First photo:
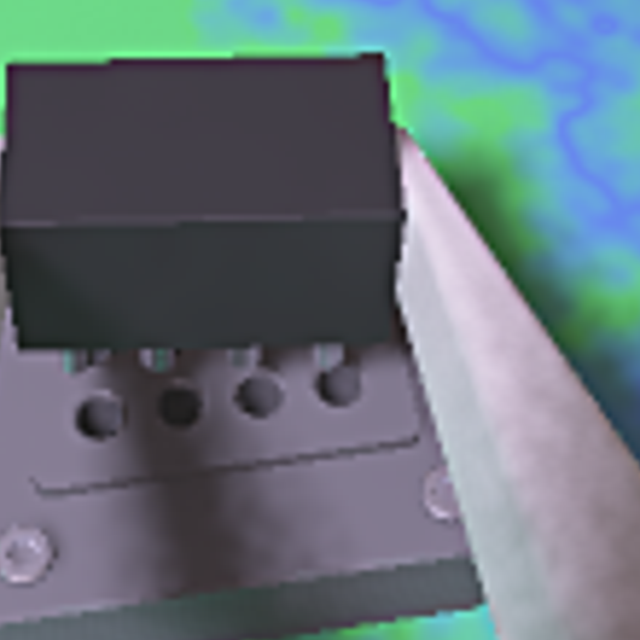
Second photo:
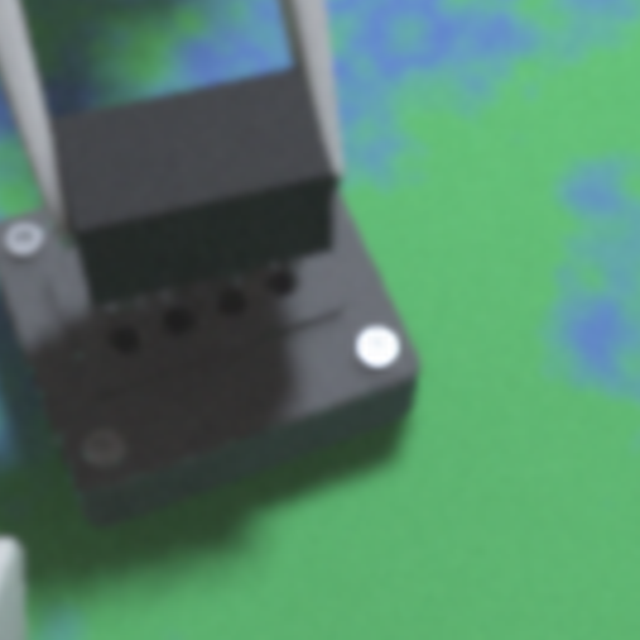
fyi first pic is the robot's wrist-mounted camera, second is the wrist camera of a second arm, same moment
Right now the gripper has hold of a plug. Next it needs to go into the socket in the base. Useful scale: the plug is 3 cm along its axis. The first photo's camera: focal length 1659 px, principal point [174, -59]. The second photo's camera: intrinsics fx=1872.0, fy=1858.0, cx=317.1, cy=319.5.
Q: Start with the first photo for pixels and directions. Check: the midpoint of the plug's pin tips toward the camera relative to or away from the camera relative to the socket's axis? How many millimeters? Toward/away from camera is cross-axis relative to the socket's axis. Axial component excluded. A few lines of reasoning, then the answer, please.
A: The first photo: leading end at [200, 319], socket at [213, 362]
The second photo: leading end at [201, 258], socket at [194, 286]
Let g be the gap along the axis, d the offset away from the first photo's camera, and s the offset to the right in the first photo
s ≈ -1.3 mm
In the first photo it looks 4.0 mm out along the axis: 0.48 g + 0.88 d + 0.01 s = 4.0
In the second photo it looks 3.9 mm out along the axis: 0.46 g - 0.88 d - 0.1 s = 3.9
Solving: g = 8.3 mm, d = 0.0 mm
Answer: 0.0 mm
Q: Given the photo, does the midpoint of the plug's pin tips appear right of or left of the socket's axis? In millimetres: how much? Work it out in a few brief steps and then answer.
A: Leading end at [200, 319], socket at [213, 362]
Gap along the axis ≈ 8.3 mm
Pushed straight in, it lands at [200, 362]
Its miss has a component of 12.9 px left
Scale that way ≈ 9.95 px/mm
Offset = 12.9 / 9.95 = 1.3 mm
Answer: left, 1.3 mm
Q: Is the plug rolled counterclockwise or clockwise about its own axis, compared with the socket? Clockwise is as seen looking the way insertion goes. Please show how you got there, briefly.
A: Across its leading end, its midline runs from [64, 322] to [336, 316]
Matched to the socket, that would run from [64, 337] to [333, 301]
So it's rolled about 7° clockwise
Answer: clockwise
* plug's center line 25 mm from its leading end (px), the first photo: [199, 168]
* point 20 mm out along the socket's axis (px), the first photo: [213, 253]
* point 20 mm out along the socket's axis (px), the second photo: [187, 218]
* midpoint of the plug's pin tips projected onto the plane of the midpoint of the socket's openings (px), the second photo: [203, 285]
